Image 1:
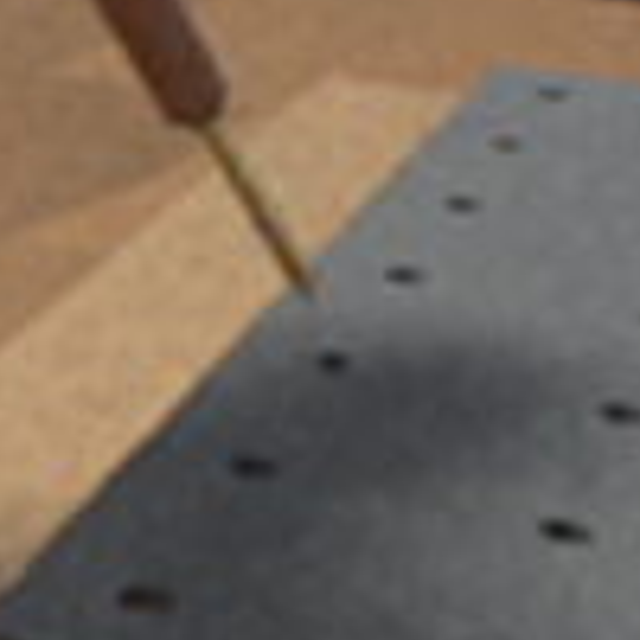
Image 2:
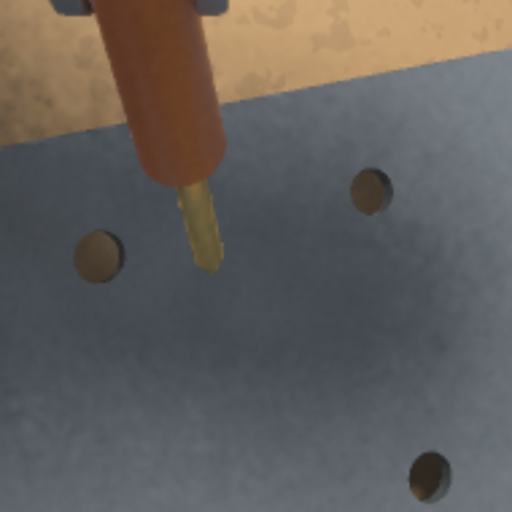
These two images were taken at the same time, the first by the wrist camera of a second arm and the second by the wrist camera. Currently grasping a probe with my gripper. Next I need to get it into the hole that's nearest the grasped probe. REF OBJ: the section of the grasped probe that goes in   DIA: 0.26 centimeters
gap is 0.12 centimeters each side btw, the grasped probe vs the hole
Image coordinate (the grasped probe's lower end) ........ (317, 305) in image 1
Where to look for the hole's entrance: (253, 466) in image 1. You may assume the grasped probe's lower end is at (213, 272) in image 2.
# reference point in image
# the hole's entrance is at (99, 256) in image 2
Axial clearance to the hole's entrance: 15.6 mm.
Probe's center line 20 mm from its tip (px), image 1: (219, 141)
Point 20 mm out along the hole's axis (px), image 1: (271, 274)
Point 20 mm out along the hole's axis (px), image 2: (162, 250)
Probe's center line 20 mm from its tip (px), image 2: (188, 172)
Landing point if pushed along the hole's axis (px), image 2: (160, 275)
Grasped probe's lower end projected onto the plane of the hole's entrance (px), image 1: (301, 451)
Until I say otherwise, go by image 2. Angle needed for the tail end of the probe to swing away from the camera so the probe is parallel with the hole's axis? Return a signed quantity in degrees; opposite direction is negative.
24
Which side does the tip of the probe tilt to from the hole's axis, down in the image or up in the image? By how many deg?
24° down
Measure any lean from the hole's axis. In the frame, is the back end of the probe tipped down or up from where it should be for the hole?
up
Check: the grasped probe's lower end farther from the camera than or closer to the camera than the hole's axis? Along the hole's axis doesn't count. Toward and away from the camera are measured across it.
Farther
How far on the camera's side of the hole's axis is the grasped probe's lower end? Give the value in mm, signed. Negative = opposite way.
-6.1
